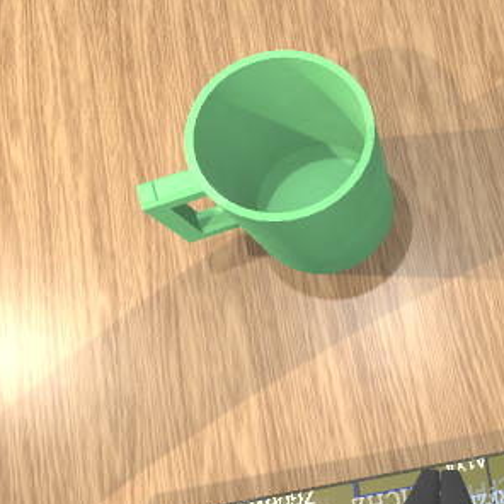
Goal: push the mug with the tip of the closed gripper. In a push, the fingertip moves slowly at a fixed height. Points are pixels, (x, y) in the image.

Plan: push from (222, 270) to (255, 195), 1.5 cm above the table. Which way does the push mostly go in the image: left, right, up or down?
up

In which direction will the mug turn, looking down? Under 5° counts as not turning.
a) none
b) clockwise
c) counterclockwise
b
